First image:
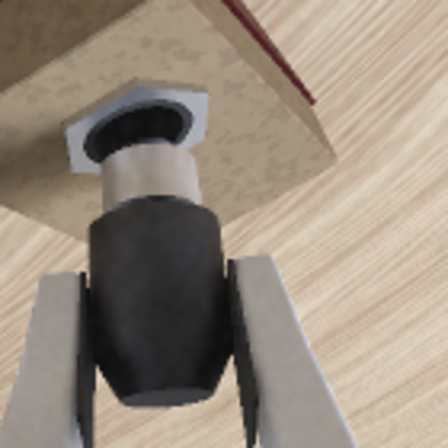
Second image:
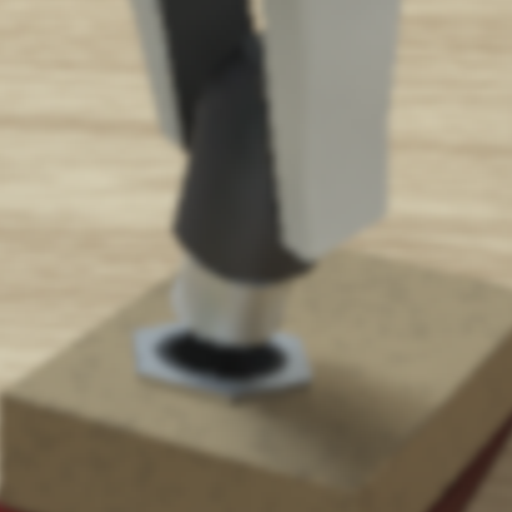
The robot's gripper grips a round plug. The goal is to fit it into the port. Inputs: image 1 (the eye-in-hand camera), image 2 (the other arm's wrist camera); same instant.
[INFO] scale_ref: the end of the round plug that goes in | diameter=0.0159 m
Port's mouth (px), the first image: (138, 134)
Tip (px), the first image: (147, 155)
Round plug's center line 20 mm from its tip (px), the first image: (156, 264)
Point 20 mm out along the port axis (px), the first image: (173, 235)
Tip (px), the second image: (223, 325)
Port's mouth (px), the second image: (221, 354)
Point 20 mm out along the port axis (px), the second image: (234, 221)
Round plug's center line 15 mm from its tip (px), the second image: (247, 234)
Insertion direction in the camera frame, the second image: [-0.07, 0.82, 0.56]
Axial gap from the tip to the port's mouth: 4 mm
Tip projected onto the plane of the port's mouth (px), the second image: (220, 353)
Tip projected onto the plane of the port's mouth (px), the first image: (140, 134)
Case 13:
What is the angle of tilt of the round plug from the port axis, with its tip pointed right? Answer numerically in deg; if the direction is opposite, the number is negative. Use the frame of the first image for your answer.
+12
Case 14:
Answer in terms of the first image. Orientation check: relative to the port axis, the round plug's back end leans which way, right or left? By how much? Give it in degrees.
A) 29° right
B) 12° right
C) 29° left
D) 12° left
D
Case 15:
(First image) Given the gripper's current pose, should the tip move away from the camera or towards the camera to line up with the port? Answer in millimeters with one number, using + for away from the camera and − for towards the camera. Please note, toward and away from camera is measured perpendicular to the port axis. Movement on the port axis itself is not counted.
0
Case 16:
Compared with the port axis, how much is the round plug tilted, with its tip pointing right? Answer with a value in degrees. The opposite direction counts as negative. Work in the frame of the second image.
-8
